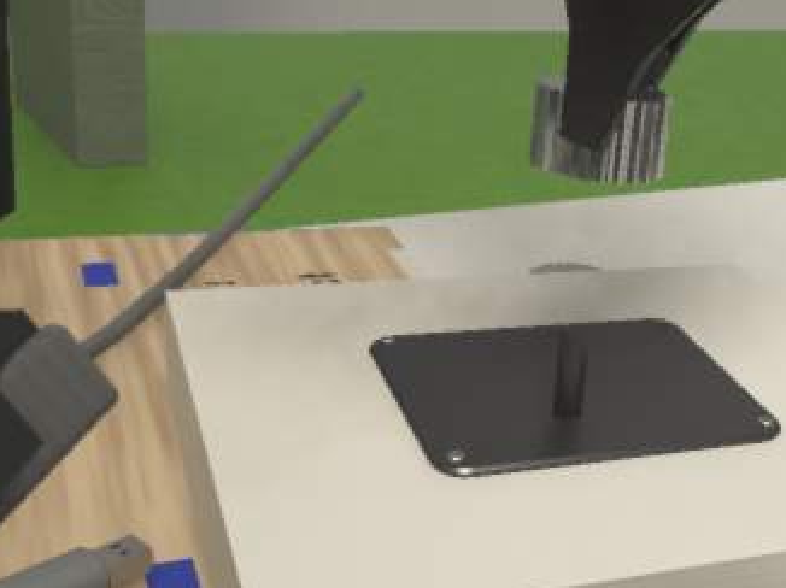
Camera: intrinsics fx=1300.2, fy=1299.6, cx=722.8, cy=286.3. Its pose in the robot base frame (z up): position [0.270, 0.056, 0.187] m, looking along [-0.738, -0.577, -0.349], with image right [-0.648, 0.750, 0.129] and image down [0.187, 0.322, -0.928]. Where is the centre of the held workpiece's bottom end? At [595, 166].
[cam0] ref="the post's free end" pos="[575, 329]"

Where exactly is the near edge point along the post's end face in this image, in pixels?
[574, 335]

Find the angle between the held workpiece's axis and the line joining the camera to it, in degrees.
77

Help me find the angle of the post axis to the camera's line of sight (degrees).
67

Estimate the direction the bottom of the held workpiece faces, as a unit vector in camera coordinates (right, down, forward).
[-0.14, 0.94, 0.30]

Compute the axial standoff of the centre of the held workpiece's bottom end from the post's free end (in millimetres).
41.5

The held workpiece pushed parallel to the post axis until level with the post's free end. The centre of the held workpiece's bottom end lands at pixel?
[579, 326]

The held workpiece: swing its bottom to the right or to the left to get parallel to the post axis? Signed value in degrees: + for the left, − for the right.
-1

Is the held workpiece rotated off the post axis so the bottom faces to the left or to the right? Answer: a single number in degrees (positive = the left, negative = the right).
1

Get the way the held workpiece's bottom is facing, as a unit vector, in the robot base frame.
[0.05, 0.03, -1.00]

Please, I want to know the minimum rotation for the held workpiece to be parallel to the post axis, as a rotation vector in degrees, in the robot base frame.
[-2, 3, 0]

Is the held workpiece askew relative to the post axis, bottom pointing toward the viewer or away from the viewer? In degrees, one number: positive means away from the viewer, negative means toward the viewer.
-3

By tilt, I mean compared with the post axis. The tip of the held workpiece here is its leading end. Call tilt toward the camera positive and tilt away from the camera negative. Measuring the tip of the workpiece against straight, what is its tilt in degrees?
+3°

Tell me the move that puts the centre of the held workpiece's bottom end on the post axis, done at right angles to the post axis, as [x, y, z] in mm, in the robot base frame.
[2.2, 0.6, 0.0]

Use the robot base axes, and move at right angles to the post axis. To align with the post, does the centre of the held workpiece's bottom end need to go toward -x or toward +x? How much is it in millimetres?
2.2 mm +x
